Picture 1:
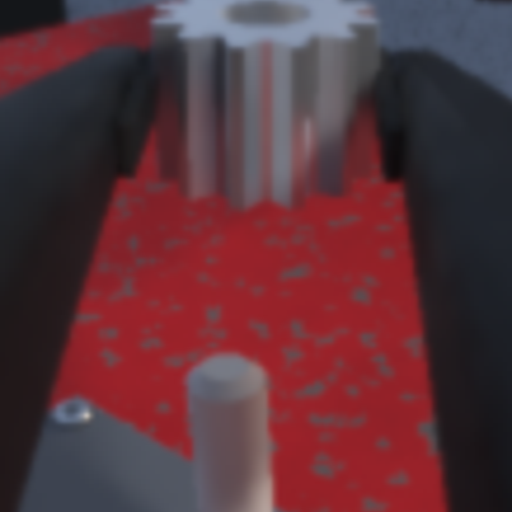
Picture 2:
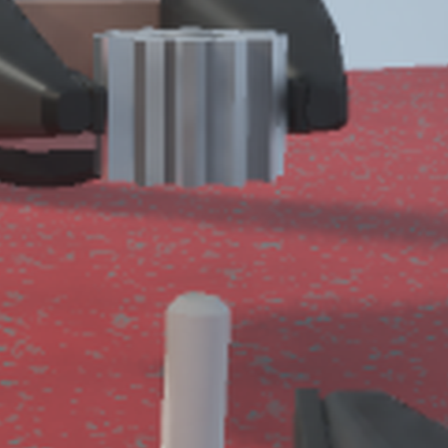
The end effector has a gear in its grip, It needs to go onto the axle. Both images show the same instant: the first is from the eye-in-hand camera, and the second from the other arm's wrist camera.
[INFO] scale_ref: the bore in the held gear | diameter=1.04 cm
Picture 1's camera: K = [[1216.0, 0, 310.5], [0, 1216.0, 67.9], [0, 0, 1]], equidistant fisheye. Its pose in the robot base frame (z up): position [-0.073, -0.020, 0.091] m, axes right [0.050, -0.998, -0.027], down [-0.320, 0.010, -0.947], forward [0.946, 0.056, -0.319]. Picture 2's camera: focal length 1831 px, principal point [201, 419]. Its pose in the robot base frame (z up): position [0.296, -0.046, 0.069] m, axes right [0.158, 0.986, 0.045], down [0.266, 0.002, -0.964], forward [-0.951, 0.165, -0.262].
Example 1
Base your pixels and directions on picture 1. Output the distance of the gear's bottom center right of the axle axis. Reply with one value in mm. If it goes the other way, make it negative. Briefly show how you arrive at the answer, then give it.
Bottom at [264, 165], axle at [225, 366]
Gap along the axis ≈ 19.3 mm
Pushed straight on, it lands at [271, 310]
Its miss has a component of 49.4 px right
Scale that way ≈ 8.54 px/mm
Offset = 49.4 / 8.54 = 5.8 mm
Final answer: 5.8
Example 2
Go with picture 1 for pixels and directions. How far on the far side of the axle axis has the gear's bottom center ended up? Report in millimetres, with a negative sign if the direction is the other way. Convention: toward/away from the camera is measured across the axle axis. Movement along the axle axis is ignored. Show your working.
Picture 1: bottom at [264, 165], axle at [225, 366]
Picture 2: bottom at [189, 174], axle at [199, 297]
Let g be the gap along the axis, d the offset away from picture 1's camera, and s the offset to the right in picture 1
s ≈ 5.8 mm
In picture 1 it looks 22.8 mm out along the axis: 0.84 g + 0.54 d - 0.01 s = 22.8
In picture 2 it looks 16.3 mm out along the axis: 0.98 g - 0.19 d - 0.06 s = 16.3
Solving: g = 19.4 mm, d = 12.2 mm
Final answer: 12.2
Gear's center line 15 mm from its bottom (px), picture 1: [264, 40]
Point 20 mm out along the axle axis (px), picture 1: [214, 207]
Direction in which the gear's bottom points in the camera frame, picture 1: [-0.01, 0.95, 0.32]
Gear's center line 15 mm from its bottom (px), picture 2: [190, 59]
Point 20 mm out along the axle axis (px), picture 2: [205, 157]
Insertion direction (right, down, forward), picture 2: [-0.05, 0.96, 0.26]
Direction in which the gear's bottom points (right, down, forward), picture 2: [-0.01, 0.96, 0.27]
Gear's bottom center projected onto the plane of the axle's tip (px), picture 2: [183, 316]
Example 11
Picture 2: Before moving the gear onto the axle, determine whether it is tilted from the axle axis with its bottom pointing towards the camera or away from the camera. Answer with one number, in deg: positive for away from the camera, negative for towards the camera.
1
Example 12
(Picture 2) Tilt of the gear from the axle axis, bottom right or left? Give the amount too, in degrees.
Right, 2°
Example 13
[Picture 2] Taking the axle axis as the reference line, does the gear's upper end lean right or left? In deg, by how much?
Left, 2°
